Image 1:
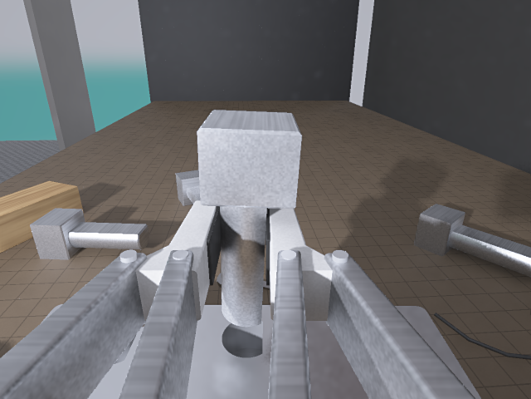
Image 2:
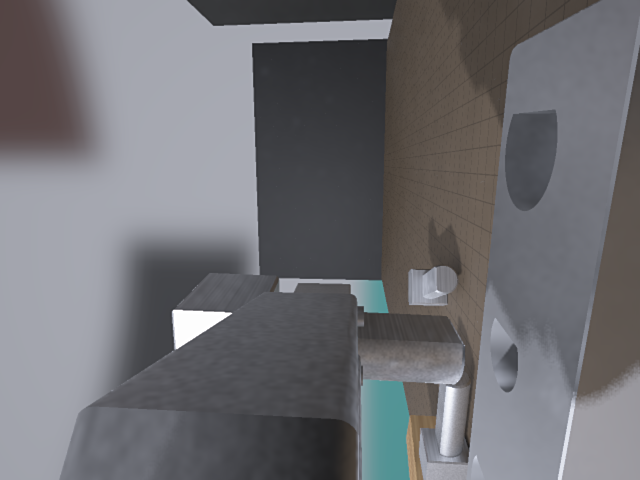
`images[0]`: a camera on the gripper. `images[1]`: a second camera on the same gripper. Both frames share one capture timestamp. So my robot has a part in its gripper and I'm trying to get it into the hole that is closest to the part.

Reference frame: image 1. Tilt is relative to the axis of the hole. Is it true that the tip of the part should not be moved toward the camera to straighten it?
No

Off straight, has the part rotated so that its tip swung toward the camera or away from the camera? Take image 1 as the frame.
Away from the camera

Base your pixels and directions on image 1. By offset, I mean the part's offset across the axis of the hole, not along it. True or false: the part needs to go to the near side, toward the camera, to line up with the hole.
True

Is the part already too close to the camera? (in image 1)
No

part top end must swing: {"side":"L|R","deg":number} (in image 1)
{"side":"L","deg":2}

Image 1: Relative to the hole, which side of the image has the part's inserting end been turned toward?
Left
